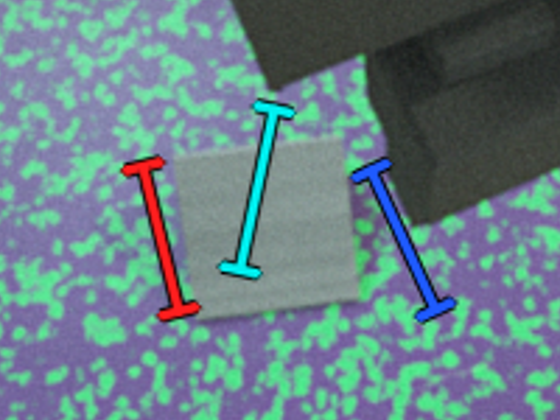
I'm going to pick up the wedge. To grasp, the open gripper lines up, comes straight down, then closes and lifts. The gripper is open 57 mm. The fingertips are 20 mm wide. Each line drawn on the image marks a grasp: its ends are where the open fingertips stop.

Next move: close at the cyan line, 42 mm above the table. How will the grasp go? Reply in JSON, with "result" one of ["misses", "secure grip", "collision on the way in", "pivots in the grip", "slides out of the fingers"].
{"result": "misses"}
